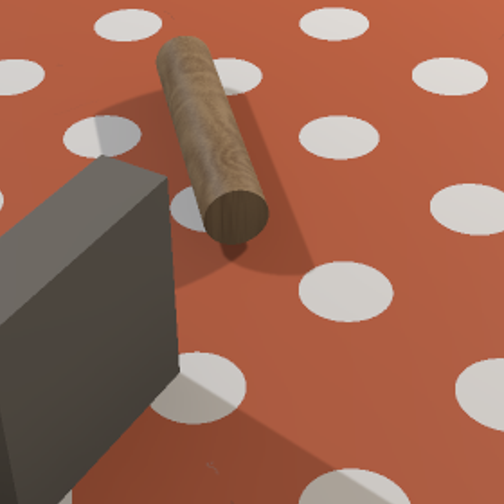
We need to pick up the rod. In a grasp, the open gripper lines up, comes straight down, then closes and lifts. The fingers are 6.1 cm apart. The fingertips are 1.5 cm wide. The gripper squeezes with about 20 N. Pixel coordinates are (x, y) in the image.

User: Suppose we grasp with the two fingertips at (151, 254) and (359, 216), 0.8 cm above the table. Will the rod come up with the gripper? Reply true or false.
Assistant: false
